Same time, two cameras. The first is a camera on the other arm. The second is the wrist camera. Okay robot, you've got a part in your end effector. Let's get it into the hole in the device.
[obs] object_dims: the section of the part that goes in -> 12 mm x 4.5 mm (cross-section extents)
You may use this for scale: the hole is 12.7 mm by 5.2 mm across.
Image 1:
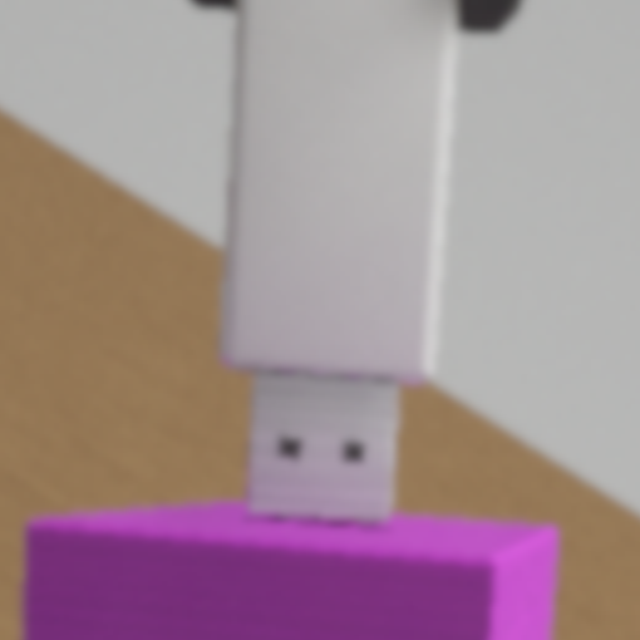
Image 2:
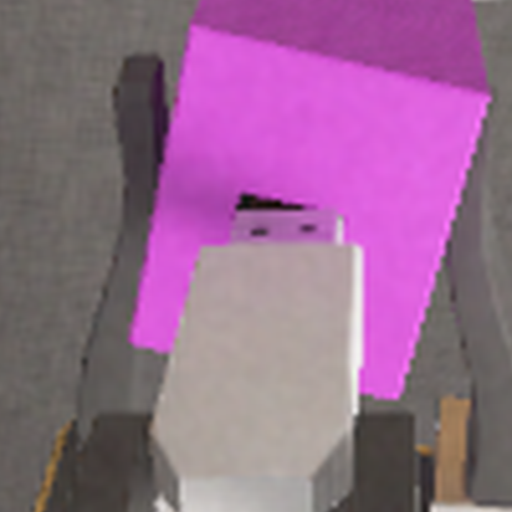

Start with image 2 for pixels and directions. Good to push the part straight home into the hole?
No. Roll the part 15° clockwise, as seen from its rear end. Then slide it straight in.

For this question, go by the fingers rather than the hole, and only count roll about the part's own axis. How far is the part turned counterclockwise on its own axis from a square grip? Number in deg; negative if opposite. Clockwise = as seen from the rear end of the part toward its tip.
+1

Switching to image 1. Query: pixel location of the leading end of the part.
x=318, y=516

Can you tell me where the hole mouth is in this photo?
x=317, y=522

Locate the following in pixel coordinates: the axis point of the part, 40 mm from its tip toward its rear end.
x=346, y=29

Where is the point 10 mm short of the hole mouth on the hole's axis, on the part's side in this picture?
x=324, y=404

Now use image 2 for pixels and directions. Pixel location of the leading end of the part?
x=288, y=225

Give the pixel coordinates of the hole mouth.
x=288, y=223

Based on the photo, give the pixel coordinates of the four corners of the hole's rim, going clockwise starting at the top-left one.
x=239, y=191, x=346, y=215, x=336, y=253, x=231, y=230

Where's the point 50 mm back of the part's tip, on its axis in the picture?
x=248, y=489

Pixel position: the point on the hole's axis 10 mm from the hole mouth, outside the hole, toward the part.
x=282, y=262

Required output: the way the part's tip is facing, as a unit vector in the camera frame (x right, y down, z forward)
[0.02, -0.44, 0.90]

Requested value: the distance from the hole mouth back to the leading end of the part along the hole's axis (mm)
0.5 mm

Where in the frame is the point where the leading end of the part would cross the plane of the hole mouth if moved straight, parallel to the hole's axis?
x=288, y=223

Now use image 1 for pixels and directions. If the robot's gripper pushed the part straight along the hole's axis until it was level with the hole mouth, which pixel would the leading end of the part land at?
x=317, y=522
